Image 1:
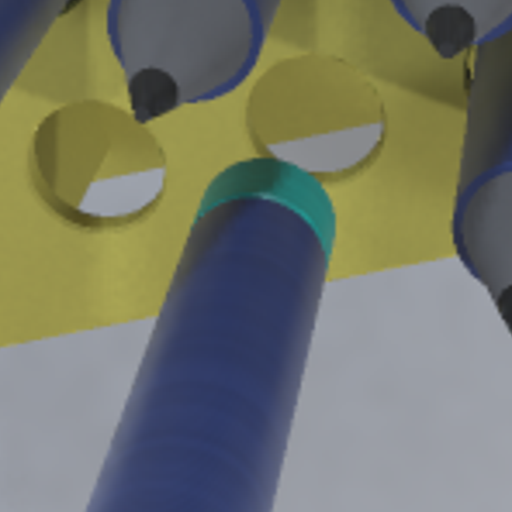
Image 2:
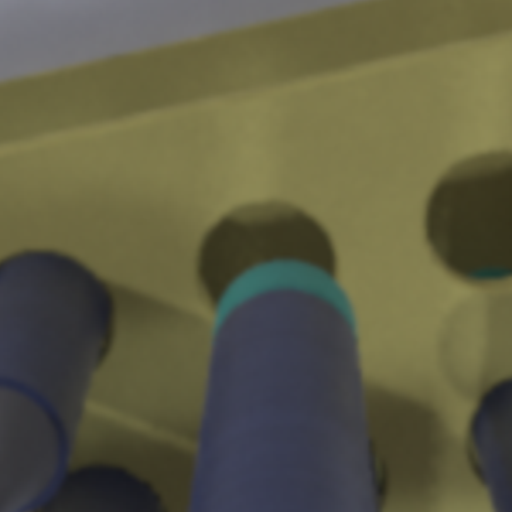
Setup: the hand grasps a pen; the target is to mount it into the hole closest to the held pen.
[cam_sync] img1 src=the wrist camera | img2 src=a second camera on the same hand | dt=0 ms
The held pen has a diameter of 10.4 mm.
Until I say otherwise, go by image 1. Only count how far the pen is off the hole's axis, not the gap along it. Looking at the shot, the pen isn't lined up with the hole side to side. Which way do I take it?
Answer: Right
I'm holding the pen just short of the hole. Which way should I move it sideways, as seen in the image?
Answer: Right.
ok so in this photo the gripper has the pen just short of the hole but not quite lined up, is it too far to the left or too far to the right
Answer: too far to the left
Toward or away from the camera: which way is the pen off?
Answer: Away from the camera
